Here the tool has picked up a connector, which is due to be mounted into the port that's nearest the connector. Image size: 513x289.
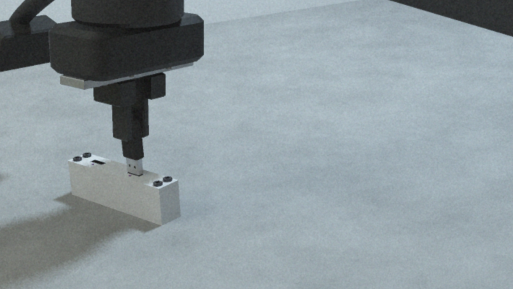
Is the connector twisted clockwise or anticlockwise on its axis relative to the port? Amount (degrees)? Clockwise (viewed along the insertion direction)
Unclear from this view: somewhere between 6° clockwise and 21° anticlockwise. I'd look again from closer, or from another side.
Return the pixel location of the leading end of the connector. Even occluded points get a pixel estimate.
(135, 172)
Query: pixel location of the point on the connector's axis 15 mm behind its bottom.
(133, 152)
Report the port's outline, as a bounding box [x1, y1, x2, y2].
[126, 170, 144, 176]
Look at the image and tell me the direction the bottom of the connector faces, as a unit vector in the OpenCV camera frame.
[0.09, 0.91, 0.42]
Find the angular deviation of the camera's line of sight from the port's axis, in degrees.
69
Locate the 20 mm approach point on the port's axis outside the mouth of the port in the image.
(132, 146)
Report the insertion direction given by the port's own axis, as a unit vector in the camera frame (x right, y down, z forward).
[0.07, 0.92, 0.39]
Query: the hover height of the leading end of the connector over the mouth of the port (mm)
0.2
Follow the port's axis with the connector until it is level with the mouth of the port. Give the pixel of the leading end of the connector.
(135, 173)
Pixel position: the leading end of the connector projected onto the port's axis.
(135, 173)
